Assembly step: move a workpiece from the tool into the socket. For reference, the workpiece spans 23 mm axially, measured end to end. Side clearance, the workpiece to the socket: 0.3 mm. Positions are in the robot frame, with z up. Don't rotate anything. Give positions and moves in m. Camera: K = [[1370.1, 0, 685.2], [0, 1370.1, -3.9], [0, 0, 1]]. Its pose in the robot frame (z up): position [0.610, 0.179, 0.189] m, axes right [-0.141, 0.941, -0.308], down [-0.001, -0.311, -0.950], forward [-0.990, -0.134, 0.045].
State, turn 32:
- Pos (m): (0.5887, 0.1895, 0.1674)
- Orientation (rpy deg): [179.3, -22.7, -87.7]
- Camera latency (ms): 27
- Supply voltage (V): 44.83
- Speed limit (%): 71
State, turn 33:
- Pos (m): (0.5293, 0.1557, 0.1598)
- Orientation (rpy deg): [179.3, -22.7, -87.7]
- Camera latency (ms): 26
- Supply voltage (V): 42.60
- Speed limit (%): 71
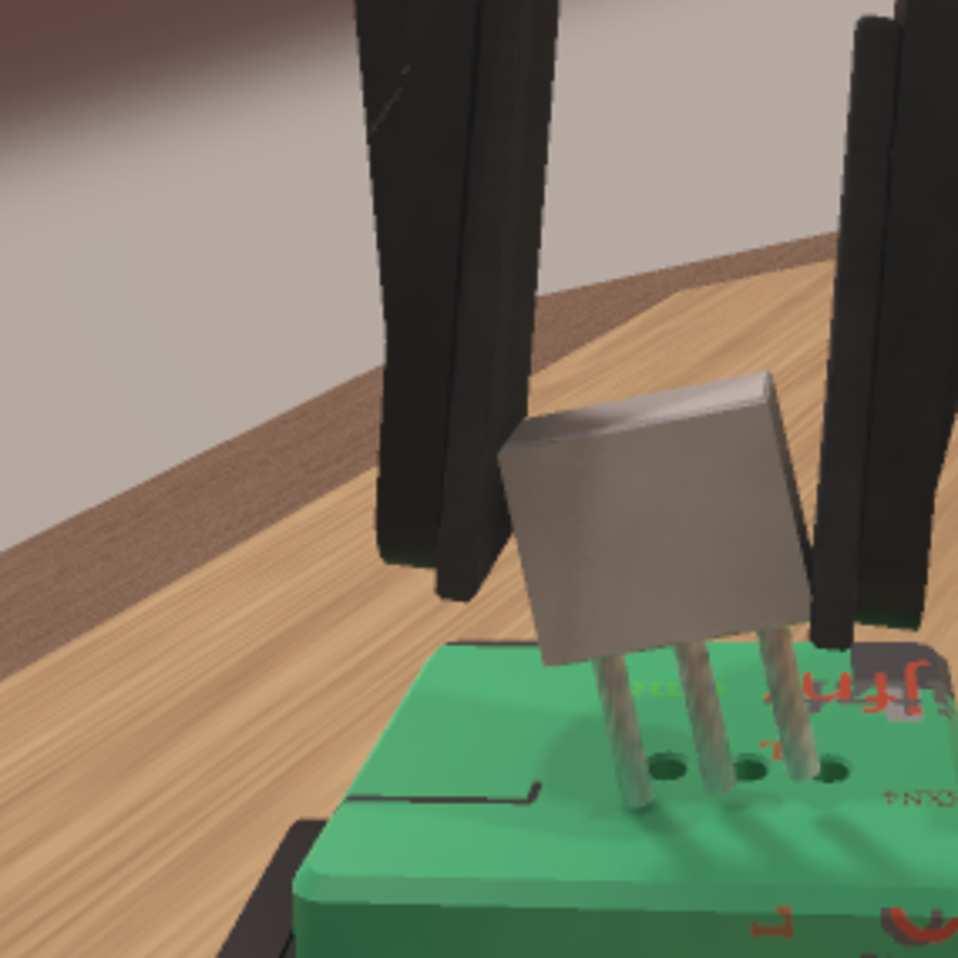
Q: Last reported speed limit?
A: 71%
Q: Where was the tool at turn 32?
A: (0.5887, 0.1895, 0.1674)
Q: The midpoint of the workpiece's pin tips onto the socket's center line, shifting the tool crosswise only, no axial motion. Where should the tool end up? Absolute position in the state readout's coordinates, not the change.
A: (0.5250, 0.1568, 0.1595)
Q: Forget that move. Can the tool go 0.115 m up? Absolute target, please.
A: (0.5293, 0.1557, 0.2748)
